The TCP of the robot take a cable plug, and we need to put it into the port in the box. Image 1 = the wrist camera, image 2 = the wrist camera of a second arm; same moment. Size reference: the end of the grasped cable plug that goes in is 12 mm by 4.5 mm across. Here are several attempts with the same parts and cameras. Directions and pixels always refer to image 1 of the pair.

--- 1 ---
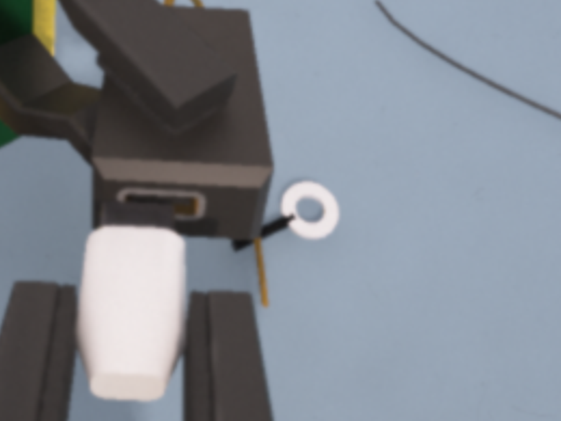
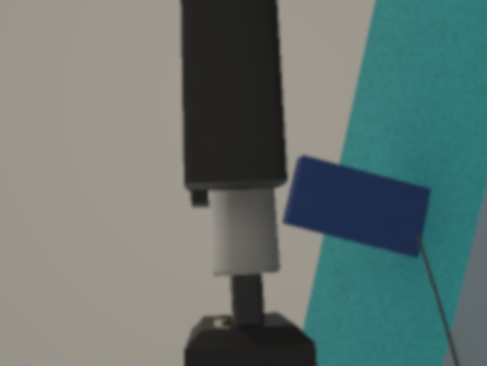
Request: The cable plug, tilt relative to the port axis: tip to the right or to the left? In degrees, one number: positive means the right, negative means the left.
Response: 0
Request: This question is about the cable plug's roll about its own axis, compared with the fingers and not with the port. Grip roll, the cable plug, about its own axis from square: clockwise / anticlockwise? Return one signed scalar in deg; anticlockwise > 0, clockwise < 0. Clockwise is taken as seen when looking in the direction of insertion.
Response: 0
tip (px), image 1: [138, 210]
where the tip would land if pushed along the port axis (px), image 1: [138, 209]
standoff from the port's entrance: 0.2 mm

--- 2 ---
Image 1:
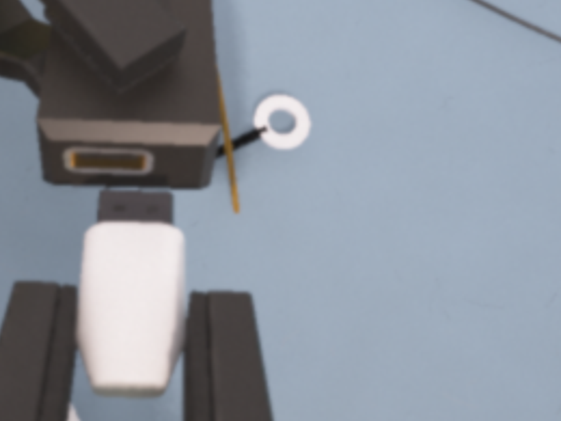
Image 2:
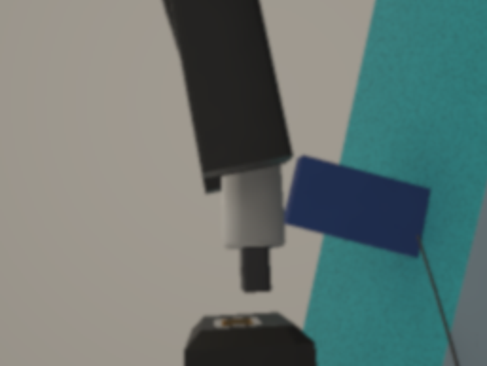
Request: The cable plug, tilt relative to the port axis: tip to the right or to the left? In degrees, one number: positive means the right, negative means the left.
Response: 0
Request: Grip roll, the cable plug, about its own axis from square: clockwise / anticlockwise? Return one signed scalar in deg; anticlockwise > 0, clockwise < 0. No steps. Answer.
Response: 0
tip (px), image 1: [136, 196]
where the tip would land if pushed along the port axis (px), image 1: [136, 173]
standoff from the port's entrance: 4.3 mm
